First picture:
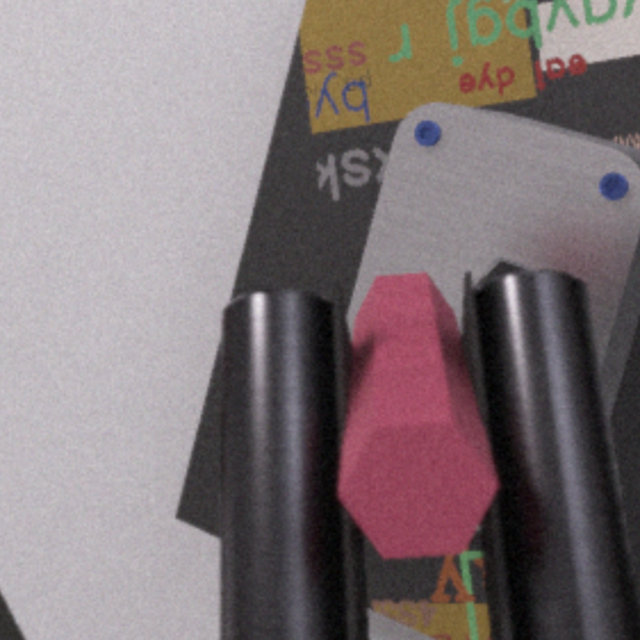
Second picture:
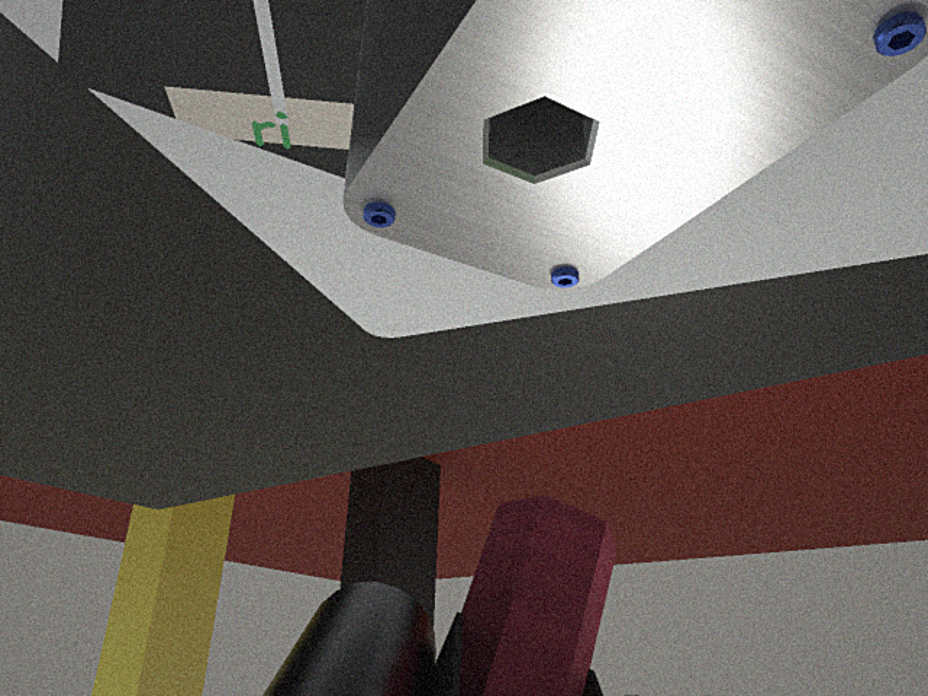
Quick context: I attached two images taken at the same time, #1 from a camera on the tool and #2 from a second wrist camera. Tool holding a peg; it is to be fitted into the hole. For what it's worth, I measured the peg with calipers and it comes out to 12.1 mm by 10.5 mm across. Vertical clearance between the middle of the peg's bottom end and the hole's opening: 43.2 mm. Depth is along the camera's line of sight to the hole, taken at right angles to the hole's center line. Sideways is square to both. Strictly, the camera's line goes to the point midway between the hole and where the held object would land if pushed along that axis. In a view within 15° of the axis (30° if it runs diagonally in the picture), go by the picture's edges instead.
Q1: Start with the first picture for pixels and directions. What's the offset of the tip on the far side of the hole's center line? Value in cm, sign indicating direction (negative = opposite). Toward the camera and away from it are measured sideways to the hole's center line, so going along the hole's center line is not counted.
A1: 0.06
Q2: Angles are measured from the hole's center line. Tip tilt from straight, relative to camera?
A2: 15.0° away from the camera.
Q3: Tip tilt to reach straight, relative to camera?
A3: 15.0° toward the camera.
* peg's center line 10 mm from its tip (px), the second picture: (528, 629)
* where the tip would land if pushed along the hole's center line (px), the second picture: (548, 166)
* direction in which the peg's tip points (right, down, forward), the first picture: [0.02, -0.12, 0.99]
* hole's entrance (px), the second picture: (539, 143)
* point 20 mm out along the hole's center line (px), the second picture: (541, 294)
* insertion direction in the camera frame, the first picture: [0.37, 0.01, 0.93]
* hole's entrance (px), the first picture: (509, 303)
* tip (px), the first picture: (404, 316)
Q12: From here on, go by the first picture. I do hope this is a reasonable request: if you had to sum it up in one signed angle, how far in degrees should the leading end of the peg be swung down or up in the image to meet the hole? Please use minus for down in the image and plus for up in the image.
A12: -15.8°
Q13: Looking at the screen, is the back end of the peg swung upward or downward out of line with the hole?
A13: downward
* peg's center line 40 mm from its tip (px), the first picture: (415, 449)
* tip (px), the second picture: (557, 528)
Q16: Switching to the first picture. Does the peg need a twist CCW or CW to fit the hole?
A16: It needs an 18.8° twist CW.
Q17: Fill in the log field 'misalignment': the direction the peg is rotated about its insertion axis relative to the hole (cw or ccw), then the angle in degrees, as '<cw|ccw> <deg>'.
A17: ccw 18.8
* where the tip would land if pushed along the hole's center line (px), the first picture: (494, 279)
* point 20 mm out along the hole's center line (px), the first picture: (475, 320)
